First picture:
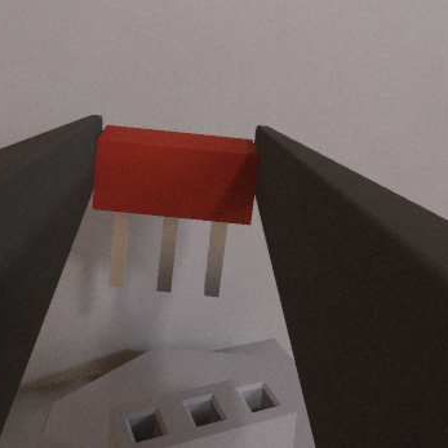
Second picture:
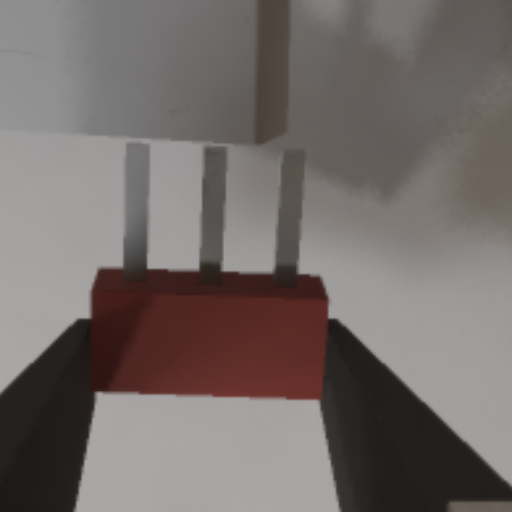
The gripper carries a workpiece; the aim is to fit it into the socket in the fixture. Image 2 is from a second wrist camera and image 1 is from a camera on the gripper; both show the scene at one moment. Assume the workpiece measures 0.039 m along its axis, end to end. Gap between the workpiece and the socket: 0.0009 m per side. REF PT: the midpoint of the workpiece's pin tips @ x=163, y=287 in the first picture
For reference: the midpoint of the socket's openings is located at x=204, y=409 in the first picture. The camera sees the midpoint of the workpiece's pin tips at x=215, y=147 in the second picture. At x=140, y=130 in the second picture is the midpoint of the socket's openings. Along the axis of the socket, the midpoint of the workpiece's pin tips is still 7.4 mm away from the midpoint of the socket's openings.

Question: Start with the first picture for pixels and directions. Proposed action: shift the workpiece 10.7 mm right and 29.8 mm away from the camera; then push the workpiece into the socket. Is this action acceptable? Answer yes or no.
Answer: No. That move goes the wrong way. Swing the workpiece's rear end 2° left, pivoting on its leading end. Turn it 21° counterclockwise, as seen from its rear end. Move the workpiece 10.7 mm right and 29.8 mm towards the camera. Then push it straight in.

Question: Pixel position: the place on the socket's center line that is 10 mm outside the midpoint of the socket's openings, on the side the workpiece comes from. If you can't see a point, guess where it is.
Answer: x=207, y=364

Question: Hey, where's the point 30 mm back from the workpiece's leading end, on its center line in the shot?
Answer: x=175, y=174

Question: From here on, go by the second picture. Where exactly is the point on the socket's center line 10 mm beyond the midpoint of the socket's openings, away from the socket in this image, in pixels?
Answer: x=141, y=207

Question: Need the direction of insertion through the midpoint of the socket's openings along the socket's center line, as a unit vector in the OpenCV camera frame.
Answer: [0.00, -0.95, -0.30]

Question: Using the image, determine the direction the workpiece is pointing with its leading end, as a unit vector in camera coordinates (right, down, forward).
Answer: [0.04, -0.95, -0.30]

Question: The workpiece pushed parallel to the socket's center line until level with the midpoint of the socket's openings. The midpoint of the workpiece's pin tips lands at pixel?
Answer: x=215, y=99

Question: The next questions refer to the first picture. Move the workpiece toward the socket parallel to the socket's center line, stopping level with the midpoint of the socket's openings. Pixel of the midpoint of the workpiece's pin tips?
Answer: x=162, y=314
